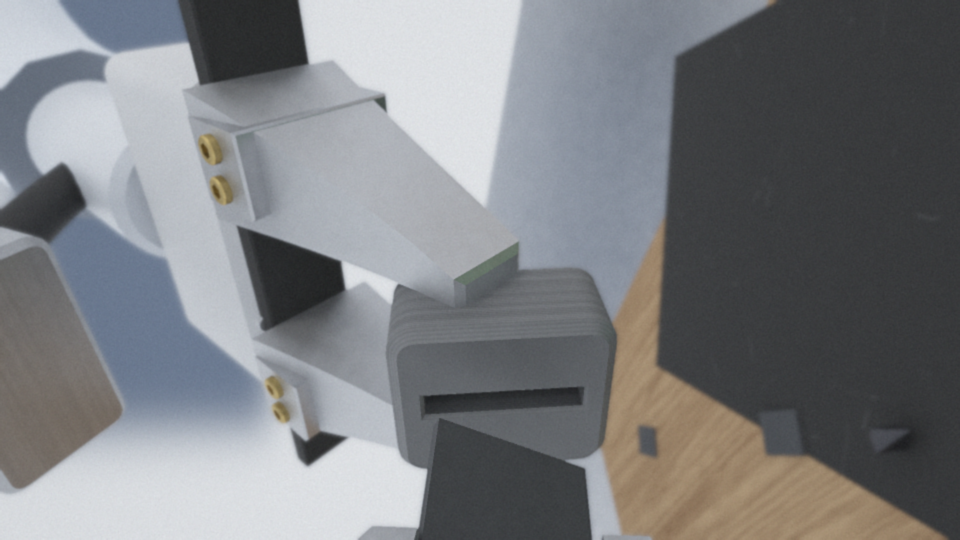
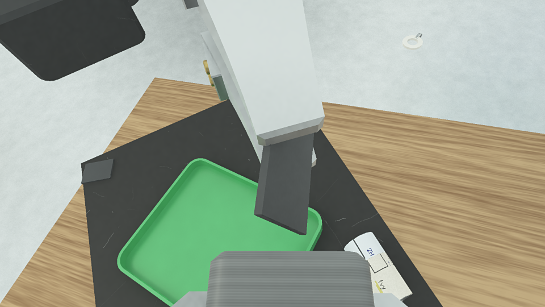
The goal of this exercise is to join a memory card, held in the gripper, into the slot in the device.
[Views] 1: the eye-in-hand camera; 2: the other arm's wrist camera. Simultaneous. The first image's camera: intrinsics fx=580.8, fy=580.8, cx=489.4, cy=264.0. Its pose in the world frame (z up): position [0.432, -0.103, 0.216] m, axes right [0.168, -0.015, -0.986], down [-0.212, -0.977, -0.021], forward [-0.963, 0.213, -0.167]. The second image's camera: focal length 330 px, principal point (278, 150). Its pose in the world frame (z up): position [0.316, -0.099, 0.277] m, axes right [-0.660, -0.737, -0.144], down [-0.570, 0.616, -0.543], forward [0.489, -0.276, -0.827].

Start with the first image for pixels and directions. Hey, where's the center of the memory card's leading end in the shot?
(511, 446)

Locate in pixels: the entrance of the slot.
(505, 403)

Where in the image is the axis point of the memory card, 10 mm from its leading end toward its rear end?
(510, 510)

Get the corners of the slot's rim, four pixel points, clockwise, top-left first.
(423, 398), (585, 388), (583, 407), (425, 417)

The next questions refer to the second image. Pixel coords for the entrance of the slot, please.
(286, 266)

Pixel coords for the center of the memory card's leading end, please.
(282, 226)

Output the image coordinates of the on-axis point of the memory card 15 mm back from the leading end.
(288, 169)

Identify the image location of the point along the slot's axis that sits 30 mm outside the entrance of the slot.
(286, 155)

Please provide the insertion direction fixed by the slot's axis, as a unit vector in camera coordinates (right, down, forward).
[-0.01, 0.87, -0.49]

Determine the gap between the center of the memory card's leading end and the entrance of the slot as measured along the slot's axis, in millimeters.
9.7

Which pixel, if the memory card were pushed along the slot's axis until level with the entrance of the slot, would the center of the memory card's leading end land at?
(282, 267)

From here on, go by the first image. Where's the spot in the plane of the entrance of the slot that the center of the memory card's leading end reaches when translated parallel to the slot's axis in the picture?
(505, 399)

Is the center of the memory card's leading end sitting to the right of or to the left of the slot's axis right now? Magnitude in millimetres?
0.1 mm right

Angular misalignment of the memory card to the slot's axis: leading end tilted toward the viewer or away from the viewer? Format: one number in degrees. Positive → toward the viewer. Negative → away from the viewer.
5

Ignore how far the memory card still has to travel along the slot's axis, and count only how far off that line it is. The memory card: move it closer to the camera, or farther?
Farther

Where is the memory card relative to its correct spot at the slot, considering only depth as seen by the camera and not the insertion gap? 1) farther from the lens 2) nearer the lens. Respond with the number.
2

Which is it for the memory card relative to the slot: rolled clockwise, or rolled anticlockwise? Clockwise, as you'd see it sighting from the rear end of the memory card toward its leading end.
Clockwise

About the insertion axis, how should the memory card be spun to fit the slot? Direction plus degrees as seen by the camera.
CCW 27°

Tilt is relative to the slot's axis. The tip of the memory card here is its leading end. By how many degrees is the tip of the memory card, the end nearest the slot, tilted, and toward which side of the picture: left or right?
7° to the right

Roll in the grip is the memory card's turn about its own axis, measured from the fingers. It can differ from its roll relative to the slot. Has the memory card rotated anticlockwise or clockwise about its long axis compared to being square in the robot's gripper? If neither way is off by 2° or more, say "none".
Clockwise

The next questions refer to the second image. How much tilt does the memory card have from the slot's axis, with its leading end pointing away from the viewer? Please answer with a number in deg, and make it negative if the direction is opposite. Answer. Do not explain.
7

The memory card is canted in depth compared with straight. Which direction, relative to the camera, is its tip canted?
Away from the camera

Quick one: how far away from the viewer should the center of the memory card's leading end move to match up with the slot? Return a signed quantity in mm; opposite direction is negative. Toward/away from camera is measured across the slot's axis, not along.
-0.1
